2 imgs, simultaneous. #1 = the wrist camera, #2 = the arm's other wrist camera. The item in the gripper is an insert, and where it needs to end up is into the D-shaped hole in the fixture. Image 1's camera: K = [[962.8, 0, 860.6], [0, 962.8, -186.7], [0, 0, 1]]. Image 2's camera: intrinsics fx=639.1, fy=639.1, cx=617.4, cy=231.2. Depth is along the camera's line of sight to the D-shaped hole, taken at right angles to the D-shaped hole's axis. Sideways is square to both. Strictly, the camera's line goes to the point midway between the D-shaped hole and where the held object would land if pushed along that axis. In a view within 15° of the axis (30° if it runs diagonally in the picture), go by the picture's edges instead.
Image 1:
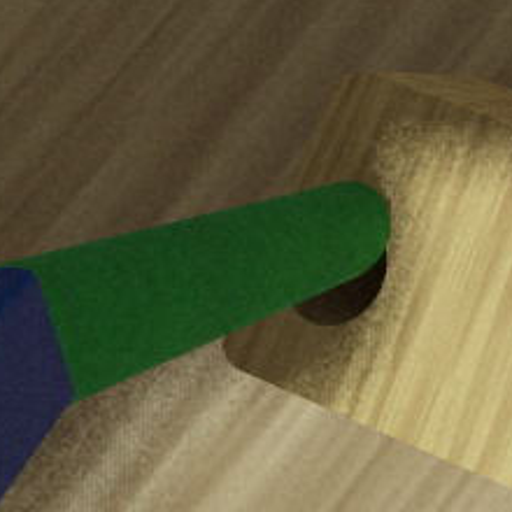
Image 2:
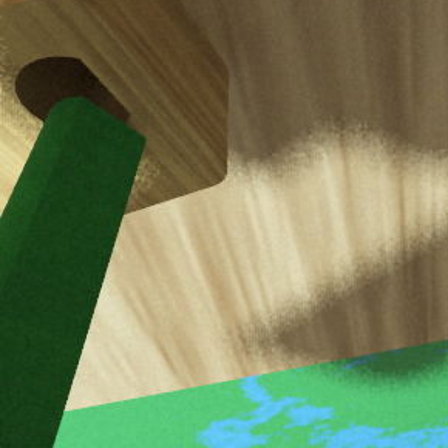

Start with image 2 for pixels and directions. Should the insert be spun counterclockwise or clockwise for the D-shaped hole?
Clockwise
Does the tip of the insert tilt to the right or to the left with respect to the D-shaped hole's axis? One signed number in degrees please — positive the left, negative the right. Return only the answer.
-4
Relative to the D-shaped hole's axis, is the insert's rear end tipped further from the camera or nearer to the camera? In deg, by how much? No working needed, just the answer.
Further, 4 degrees
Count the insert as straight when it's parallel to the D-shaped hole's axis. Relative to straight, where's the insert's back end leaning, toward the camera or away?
It's leaning away from the camera.
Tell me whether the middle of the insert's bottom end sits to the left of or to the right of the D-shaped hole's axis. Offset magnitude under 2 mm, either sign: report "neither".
Right
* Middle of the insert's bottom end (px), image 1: (342,230)
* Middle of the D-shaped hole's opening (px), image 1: (335,267)
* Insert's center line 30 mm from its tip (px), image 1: (167,290)
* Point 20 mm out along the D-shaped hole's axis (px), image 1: (211,302)
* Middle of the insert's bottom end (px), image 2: (99,128)
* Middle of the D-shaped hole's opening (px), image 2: (76,96)
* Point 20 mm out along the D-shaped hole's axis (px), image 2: (49,196)
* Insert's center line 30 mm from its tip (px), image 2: (32,302)
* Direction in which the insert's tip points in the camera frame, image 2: [-0.25, -0.75, 0.62]
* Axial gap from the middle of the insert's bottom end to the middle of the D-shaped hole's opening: 2 mm
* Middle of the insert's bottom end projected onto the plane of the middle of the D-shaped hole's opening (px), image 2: (100,120)
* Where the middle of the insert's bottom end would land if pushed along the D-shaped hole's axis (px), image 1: (351,228)
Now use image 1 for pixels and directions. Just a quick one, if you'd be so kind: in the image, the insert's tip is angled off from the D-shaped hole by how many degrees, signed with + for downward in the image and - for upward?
-3°
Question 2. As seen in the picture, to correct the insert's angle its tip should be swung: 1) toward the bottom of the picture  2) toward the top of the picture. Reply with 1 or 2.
1
